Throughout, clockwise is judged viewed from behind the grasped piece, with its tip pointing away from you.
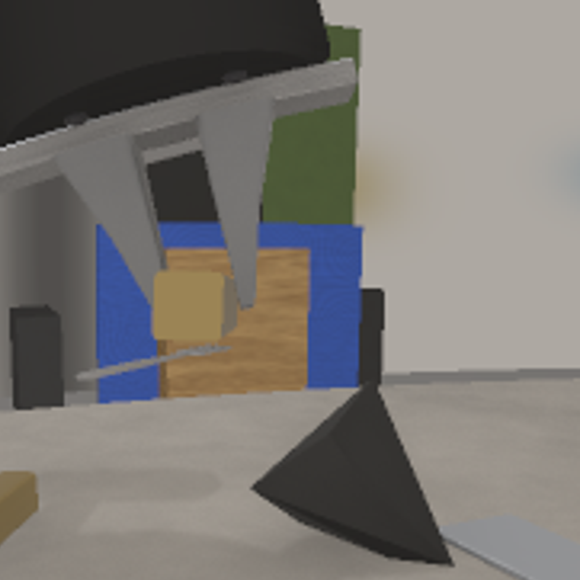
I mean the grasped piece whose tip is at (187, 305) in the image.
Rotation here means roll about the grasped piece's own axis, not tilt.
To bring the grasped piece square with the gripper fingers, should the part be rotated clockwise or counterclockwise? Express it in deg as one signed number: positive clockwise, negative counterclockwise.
16
